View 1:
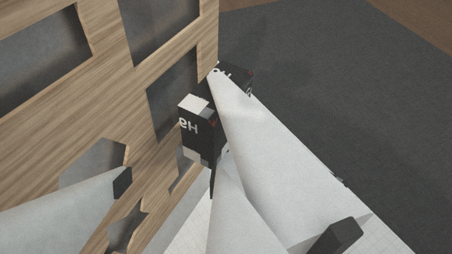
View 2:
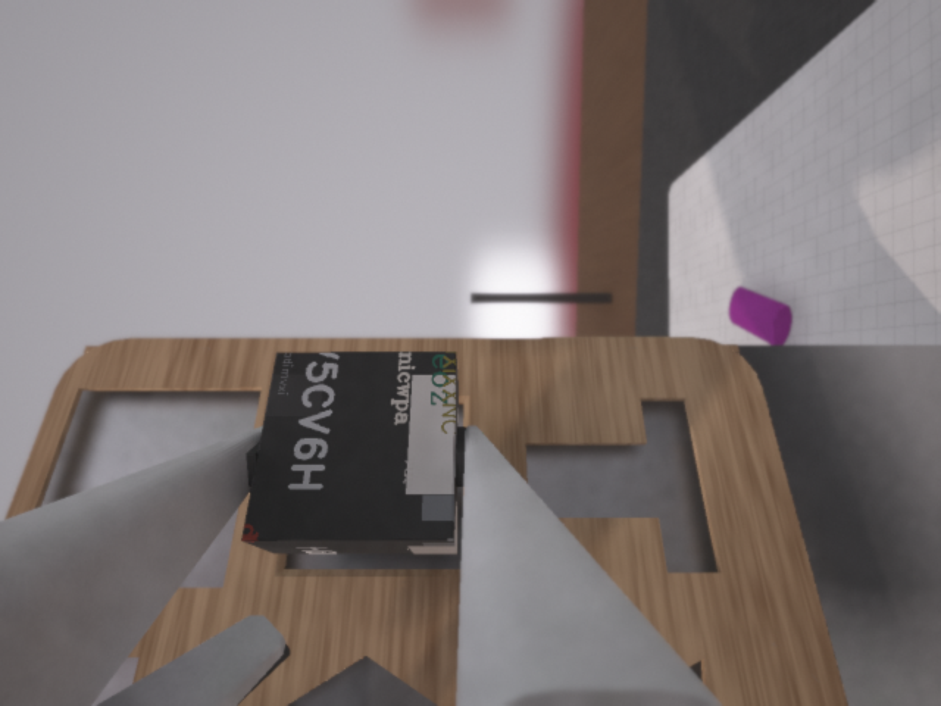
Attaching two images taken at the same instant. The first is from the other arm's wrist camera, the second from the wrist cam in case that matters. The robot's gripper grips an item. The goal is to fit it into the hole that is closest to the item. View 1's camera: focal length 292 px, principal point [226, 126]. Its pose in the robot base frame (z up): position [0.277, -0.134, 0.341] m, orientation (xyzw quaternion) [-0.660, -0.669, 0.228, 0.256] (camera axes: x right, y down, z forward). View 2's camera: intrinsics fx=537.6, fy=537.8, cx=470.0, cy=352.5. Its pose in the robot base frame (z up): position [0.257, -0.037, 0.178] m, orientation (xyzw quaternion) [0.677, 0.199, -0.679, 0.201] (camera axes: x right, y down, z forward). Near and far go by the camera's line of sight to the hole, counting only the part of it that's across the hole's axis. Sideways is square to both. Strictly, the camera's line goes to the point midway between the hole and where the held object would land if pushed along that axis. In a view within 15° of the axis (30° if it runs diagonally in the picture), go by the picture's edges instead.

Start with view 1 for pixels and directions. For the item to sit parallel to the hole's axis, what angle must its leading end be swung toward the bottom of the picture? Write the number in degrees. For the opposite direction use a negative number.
0
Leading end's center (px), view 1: [201, 108]
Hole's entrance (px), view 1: [178, 96]
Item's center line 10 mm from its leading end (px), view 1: [215, 114]
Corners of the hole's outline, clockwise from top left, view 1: [146, 90], [199, 43], [201, 100], [159, 146]
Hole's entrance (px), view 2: [379, 479]
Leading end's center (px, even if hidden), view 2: [373, 464]
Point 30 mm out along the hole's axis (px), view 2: [361, 450]
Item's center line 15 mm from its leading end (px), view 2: [363, 447]
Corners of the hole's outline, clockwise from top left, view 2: [307, 401], [463, 401], [462, 568], [282, 568]
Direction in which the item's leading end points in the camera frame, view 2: [0.01, 0.46, 0.89]
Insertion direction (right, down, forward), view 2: [0.00, 0.46, 0.89]
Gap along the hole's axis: 18.1 mm
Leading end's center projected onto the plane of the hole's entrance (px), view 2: [383, 480]
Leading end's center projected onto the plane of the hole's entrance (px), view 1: [178, 98]
